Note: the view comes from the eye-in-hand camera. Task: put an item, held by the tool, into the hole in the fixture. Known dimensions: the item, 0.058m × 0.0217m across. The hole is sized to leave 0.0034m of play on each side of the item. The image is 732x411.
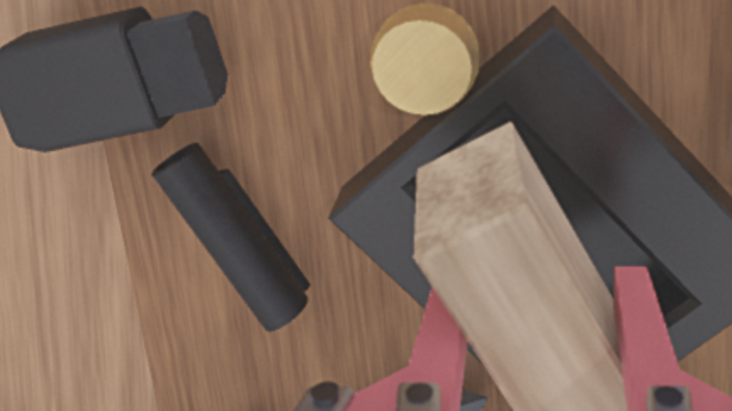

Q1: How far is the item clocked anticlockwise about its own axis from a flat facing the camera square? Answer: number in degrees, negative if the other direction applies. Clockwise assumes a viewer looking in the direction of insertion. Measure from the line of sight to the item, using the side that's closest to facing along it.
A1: 18
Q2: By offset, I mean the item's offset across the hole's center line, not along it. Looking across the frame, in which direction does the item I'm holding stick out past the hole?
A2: To the left.
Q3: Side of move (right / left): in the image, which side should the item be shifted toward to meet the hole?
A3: Right
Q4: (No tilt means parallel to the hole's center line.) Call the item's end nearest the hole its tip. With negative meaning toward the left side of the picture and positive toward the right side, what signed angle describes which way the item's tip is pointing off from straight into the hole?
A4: -6°
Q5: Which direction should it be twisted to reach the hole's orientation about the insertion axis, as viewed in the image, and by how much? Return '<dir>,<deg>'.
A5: counterclockwise,15
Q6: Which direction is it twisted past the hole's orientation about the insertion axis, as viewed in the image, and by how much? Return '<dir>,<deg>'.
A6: clockwise,15
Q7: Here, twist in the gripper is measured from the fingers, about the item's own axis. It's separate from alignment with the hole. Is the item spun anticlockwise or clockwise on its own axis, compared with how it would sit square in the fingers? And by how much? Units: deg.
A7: Anticlockwise, 26 degrees
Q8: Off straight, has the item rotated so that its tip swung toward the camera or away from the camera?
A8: Toward the camera
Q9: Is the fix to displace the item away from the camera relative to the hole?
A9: Yes
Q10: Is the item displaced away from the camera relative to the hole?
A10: No
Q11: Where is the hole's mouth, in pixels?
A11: (553, 246)
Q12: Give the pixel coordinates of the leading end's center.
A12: (527, 249)
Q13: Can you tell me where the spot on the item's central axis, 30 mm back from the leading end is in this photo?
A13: (543, 340)
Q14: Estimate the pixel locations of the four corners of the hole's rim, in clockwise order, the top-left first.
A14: (412, 188), (504, 111), (690, 303), (598, 369)
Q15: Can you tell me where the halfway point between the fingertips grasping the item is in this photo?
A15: (542, 288)
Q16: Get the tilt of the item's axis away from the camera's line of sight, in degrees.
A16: 33 degrees
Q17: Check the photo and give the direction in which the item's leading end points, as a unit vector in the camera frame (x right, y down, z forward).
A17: [-0.06, -0.32, 0.95]
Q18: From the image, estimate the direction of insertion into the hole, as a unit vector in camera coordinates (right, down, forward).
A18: [0.05, -0.29, 0.95]
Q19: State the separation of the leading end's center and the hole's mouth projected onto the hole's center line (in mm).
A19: 14.1 mm
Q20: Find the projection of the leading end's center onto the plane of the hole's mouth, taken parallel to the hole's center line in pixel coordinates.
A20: (528, 217)
